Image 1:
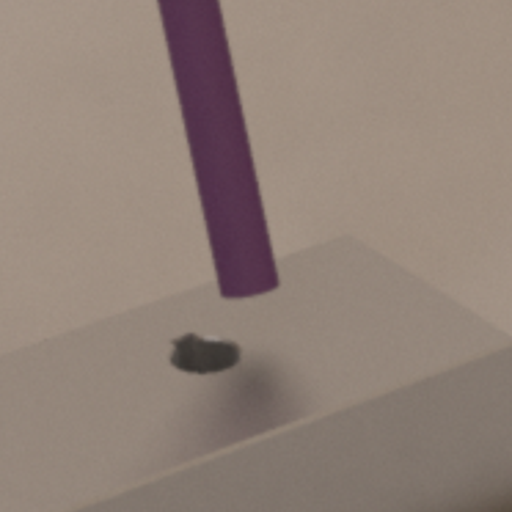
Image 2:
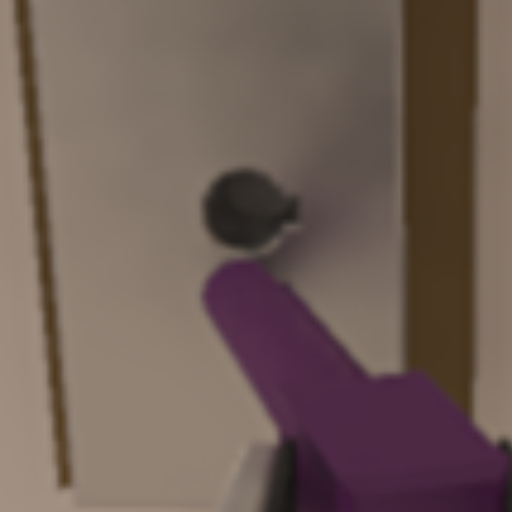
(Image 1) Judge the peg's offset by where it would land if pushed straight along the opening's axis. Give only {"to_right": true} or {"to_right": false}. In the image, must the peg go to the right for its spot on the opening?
{"to_right": false}
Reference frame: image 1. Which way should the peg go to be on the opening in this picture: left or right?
left
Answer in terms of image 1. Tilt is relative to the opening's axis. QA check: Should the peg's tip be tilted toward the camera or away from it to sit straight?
The tip should be tilted 15° away from the camera.
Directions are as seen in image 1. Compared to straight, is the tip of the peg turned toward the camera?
Yes
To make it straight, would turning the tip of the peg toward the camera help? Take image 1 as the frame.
No
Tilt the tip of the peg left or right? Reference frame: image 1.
Left
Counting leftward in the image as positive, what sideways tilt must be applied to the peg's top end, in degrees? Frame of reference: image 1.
-8°
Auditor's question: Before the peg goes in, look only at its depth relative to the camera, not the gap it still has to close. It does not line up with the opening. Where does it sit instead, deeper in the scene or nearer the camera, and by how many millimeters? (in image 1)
Deeper in the scene, 4 mm
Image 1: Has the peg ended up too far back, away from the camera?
Yes
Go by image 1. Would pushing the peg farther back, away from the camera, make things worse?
Yes
